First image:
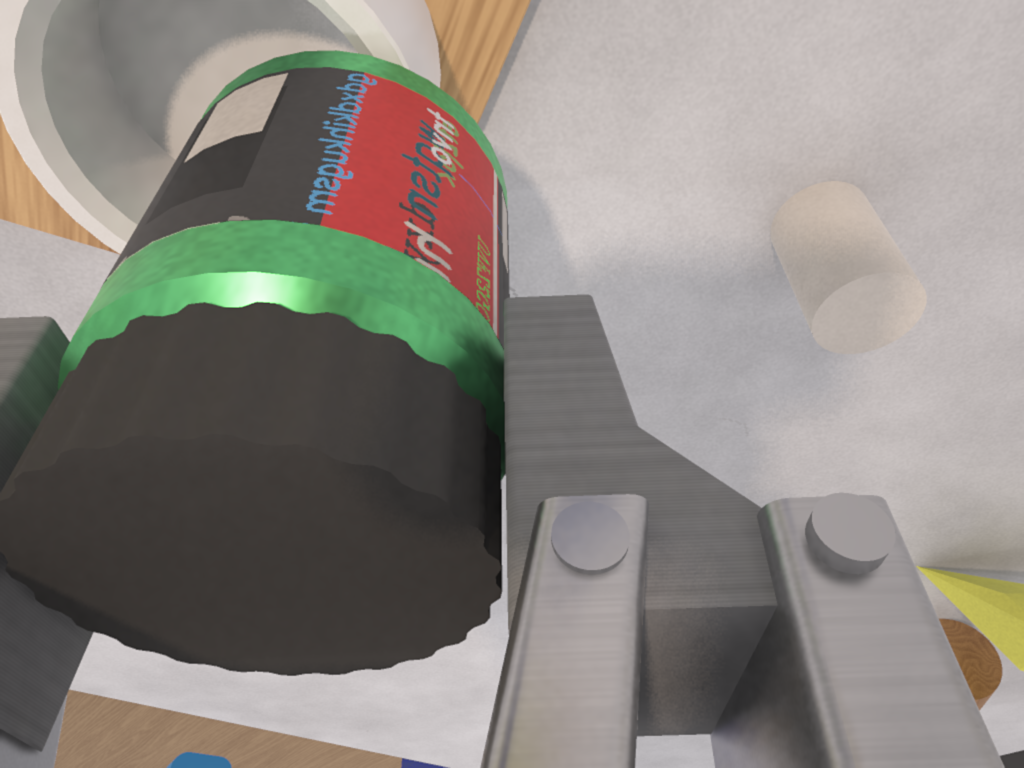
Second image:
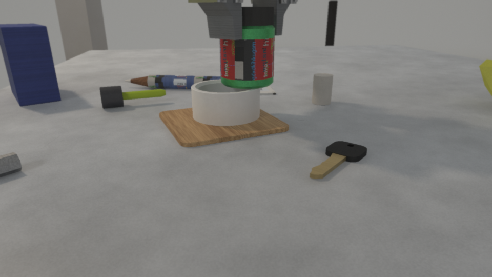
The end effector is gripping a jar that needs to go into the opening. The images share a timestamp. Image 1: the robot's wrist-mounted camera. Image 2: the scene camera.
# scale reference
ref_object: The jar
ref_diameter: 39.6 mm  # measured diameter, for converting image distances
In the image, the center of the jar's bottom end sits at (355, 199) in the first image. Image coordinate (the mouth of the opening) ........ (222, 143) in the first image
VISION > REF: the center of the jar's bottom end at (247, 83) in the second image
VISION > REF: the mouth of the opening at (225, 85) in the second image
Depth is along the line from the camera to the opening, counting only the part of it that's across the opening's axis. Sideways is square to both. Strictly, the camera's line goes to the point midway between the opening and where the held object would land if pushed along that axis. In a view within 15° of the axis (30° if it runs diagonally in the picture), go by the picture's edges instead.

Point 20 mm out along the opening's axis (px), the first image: (171, 241)
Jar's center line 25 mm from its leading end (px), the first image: (324, 329)
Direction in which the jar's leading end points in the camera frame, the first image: [-0.02, -0.73, 0.68]
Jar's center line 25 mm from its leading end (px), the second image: (247, 49)
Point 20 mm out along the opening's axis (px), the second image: (225, 58)
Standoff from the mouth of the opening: 0.1 mm
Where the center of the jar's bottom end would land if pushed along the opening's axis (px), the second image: (247, 83)
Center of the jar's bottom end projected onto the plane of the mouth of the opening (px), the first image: (356, 198)

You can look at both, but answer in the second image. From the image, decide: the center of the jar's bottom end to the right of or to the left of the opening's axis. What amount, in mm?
16.0 mm right

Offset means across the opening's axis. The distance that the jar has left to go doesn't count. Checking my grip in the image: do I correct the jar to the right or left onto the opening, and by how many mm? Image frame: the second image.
Left, 16.0 mm
